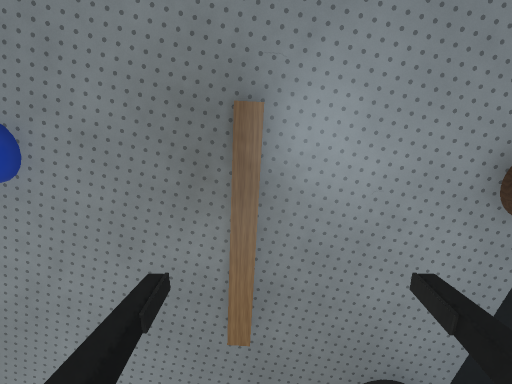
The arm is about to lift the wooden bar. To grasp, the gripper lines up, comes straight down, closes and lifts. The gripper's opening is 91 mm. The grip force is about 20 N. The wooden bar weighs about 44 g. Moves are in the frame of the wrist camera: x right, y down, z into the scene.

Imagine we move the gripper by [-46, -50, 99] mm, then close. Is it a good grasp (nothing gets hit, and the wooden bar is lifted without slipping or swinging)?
Yes.

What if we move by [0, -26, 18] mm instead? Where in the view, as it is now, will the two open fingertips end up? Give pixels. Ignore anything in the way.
[183, 208] and [385, 207]

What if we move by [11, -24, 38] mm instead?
[215, 211] and [388, 210]

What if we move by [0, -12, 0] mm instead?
[170, 248] and [410, 248]

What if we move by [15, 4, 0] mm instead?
[207, 290] and [449, 290]
